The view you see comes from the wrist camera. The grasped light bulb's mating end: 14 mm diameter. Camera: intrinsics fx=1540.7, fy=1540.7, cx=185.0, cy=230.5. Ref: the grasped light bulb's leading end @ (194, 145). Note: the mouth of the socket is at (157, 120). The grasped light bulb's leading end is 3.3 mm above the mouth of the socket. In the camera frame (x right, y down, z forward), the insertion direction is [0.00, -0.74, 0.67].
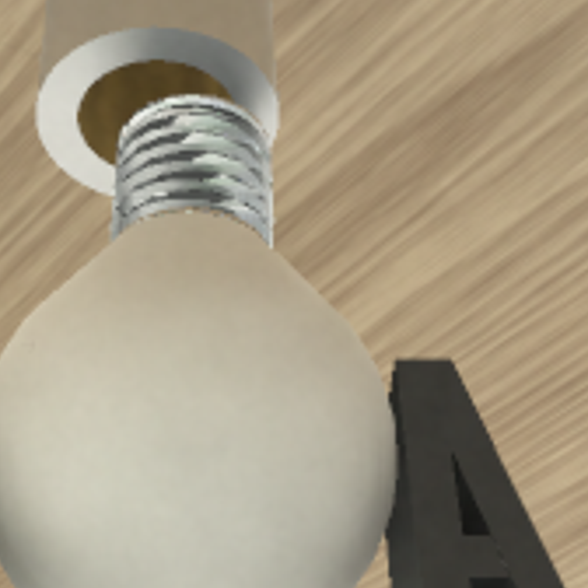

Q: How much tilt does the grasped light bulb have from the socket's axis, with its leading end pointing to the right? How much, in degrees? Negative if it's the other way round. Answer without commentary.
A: 1.4
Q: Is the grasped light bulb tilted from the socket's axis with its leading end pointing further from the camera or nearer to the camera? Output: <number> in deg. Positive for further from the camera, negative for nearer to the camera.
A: -1.7
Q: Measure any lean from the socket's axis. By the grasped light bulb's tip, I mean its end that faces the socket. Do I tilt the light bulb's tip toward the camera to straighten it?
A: No.
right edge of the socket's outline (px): (237, 120)
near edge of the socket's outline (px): (157, 60)
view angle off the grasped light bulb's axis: 46.3°
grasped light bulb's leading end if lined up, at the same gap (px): (157, 146)
